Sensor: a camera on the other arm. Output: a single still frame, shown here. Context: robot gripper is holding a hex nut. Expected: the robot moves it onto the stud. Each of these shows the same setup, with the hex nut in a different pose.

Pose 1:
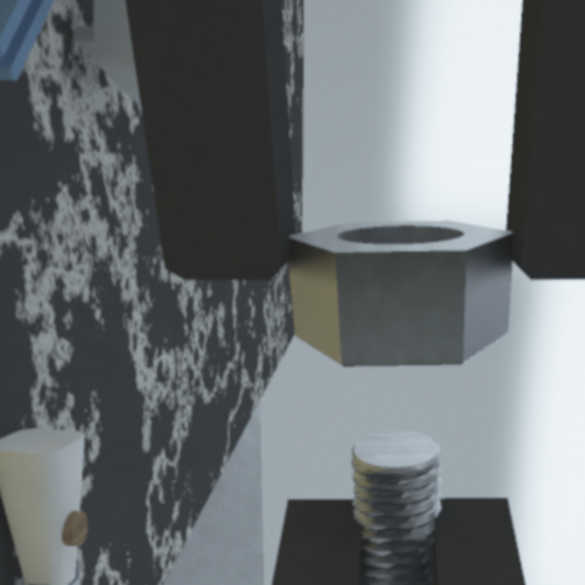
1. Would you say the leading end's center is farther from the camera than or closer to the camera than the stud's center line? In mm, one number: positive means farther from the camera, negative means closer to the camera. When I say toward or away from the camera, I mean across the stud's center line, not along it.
-10
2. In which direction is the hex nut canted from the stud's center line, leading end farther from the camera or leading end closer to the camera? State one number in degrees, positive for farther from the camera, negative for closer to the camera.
0
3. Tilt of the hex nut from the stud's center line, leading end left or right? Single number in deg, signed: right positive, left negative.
0
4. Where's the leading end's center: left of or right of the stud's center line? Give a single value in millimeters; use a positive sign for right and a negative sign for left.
1
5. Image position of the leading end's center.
[401, 336]

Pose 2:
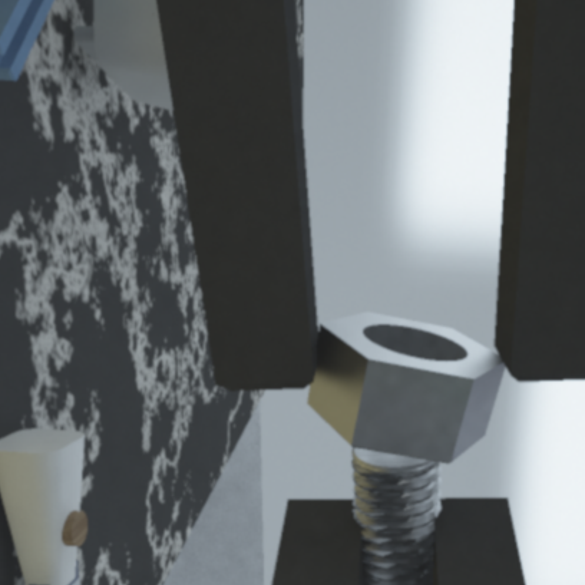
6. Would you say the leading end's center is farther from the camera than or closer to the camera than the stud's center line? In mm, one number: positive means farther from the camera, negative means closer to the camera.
-3
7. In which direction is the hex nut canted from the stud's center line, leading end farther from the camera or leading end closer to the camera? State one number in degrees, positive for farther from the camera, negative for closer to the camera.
-1
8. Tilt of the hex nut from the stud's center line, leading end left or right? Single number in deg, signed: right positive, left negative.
-13
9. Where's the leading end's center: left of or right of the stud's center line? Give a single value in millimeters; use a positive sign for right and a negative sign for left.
0
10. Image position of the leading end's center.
[397, 421]

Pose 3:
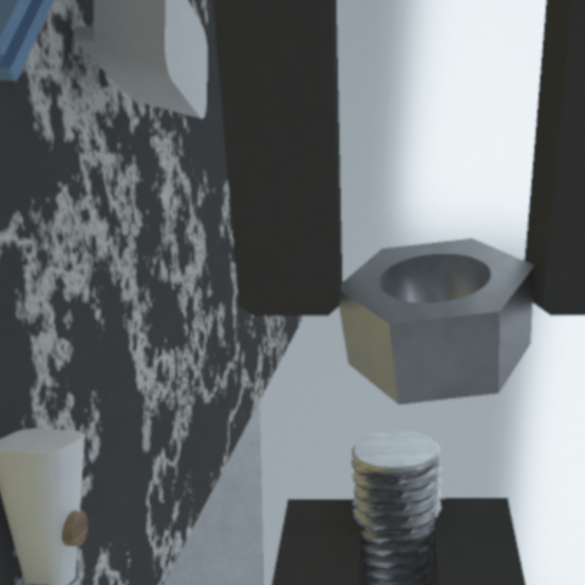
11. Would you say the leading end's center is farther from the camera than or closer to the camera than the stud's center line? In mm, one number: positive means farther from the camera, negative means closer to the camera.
0
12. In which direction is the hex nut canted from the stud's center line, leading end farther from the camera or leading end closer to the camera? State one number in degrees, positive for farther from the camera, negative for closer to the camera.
13
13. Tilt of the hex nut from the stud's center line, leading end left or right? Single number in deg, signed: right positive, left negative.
4
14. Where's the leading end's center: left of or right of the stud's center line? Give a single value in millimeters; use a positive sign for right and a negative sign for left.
5
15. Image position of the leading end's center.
[439, 356]
